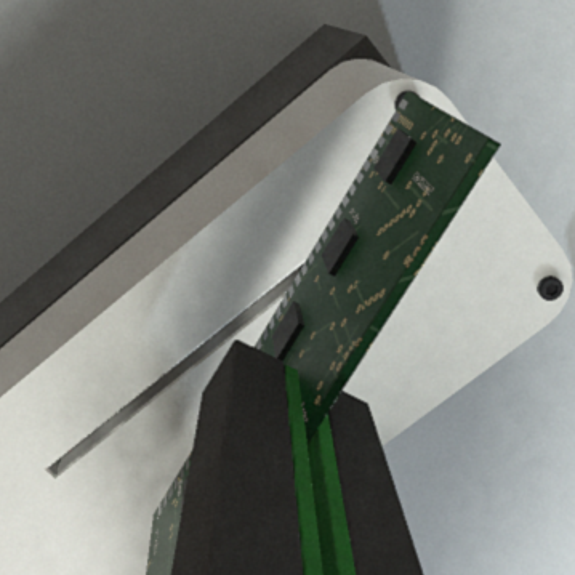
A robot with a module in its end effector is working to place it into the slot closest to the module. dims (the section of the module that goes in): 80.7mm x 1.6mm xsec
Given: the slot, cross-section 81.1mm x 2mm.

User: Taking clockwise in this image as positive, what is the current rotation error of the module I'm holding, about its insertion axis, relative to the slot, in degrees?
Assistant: -21.1°

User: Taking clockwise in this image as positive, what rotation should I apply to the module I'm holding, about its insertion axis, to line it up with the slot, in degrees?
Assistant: +21.1°

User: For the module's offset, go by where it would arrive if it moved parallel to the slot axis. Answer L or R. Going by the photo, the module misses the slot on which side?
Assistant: R

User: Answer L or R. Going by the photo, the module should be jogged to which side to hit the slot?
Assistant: L

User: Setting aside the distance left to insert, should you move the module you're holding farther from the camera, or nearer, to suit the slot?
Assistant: Farther

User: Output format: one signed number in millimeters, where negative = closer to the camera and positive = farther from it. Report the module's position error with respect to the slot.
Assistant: -6

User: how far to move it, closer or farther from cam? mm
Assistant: farther, 6 mm
